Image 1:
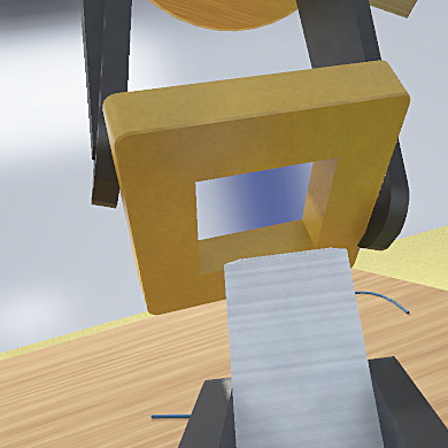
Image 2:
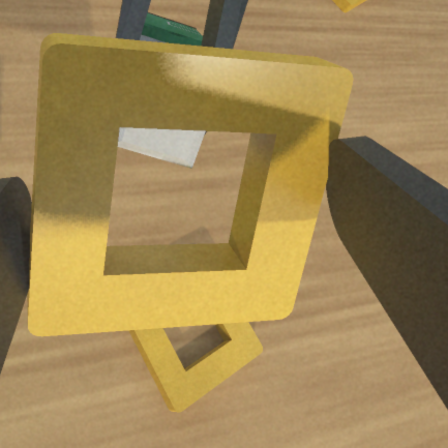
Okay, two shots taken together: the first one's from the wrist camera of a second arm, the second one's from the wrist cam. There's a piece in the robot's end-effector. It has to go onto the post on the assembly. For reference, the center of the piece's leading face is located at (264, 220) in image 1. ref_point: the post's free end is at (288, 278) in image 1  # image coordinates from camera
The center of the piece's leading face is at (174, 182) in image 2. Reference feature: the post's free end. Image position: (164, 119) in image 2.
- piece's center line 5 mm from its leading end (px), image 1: (255, 199)
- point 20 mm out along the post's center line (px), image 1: (275, 179)
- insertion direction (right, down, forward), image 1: [0.12, 0.89, -0.44]
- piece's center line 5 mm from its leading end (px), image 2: (183, 195)
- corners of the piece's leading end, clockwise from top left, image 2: (41, 31), (326, 57), (269, 290), (26, 303)
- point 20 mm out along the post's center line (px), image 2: (169, 154)
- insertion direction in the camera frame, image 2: [-0.02, -0.30, 0.95]
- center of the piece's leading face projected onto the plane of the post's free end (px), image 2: (170, 150)
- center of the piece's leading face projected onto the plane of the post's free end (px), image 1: (272, 299)
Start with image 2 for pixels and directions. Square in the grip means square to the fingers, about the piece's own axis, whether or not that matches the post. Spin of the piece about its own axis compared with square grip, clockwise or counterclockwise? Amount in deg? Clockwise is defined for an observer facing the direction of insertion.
clockwise, 15°
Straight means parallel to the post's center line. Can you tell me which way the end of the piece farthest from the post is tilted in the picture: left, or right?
Right
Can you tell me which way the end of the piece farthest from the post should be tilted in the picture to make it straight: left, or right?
Left
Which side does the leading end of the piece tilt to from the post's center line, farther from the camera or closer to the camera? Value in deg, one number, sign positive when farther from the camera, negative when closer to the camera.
-6
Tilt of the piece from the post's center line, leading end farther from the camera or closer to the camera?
closer
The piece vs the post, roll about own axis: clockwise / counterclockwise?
counterclockwise
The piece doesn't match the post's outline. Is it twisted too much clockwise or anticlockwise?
anticlockwise
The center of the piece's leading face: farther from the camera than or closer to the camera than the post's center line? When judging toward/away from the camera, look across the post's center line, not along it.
farther
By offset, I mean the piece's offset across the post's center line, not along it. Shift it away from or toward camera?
Toward
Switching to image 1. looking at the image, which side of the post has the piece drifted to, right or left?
left
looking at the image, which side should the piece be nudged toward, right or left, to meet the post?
right
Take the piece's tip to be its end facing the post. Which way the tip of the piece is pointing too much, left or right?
It points too much to the right.
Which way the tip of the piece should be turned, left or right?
It should be turned to the left.
